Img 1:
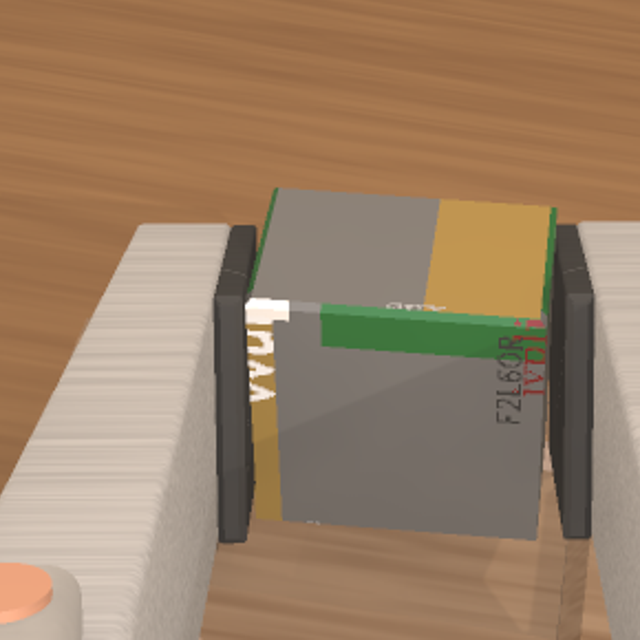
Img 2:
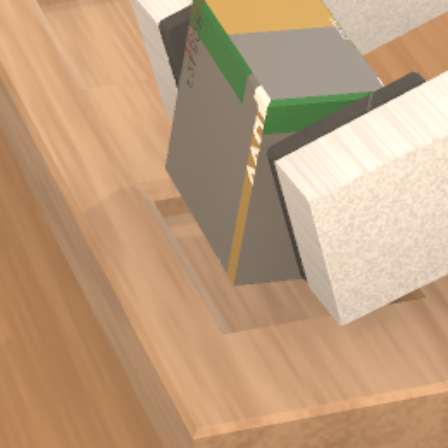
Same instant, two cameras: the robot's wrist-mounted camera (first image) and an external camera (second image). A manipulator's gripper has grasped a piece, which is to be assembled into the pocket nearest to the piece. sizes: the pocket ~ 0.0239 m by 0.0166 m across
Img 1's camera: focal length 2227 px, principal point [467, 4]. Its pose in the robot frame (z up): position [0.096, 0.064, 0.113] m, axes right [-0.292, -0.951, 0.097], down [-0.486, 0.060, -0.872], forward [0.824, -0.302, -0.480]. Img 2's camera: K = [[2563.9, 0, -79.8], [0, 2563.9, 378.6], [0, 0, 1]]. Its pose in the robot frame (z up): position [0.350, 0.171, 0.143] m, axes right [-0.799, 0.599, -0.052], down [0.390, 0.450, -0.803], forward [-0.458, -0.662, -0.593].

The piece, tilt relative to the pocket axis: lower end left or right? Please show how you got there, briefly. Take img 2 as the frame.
Lower end at [255, 223]
20 mm back along its center line: [290, 40]
If it were straight, that would be at [261, 35]
The difference has a component of 29.5 px right
At about 11.27 px/mm, that's 29.5 / 11.27 = 2.6 mm
Its upper end leans asin(2.6 / 20) = 7° that way, so its lower end points left
Answer: Left

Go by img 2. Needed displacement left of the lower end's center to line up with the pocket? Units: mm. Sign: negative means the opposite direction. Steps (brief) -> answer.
Lower end at [255, 223], pocket at [275, 238]
Gap along the axis ≈ 2.1 mm
Pushed straight in, it lands at [255, 241]
Its miss has a component of 19.9 px left
Scale that way ≈ 10.64 px/mm
Offset = 19.9 / 10.64 = 1.9 mm
Answer: -1.9

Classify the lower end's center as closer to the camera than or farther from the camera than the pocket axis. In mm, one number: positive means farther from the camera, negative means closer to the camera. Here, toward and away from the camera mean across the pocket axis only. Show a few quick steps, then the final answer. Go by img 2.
Img 2: lower end at [255, 223], pocket at [275, 238]
Img 1: lower end at [405, 469], pocket at [397, 511]
Let g be the gap along the axis, d the offset away from img 2's camera, and s the offset to the right in img 2
s ≈ -1.9 mm
In img 2 it looks 1.4 mm out along the axis: 0.84 g + 0.55 d = 1.4
In img 1 it looks 0.2 mm across the axis (right is positive): 0.91 d - 0.41 s = 0.2
Solving: g = 2.1 mm, d = -0.6 mm
Answer: -0.6

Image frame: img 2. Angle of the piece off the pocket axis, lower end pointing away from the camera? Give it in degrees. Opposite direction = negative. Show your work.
Lower end at [255, 223]
20 mm back along its center line: [290, 40]
If it were straight, that would be at [261, 35]
The difference has a component of 2.8 px closer to the camera
At about 5.46 px/mm, that's 2.8 / 5.46 = 0.5 mm
Its upper end leans asin(0.5 / 20) = 1° that way, so its lower end points farther from the camera
Answer: +1

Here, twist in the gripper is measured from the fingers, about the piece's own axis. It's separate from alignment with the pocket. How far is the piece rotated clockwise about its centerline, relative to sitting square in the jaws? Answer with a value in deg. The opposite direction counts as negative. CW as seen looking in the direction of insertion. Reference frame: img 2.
+7

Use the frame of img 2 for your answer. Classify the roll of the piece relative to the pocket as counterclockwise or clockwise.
Counterclockwise

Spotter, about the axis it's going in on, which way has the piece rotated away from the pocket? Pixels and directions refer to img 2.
Counterclockwise
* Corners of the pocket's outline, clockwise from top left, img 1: [251, 409], [577, 459], [559, 623], [201, 567]
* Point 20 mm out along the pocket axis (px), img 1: [423, 275]
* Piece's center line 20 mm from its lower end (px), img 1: [404, 251]
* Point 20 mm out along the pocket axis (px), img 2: [281, 53]
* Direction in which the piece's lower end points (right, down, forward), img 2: [-0.08, 0.78, 0.63]
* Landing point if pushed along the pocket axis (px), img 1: [403, 492]

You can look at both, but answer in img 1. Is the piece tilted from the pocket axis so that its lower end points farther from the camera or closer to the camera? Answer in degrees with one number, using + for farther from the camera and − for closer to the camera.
+6

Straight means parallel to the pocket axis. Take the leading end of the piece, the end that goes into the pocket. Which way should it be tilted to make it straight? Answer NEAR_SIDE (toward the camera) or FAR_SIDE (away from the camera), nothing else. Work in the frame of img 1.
NEAR_SIDE
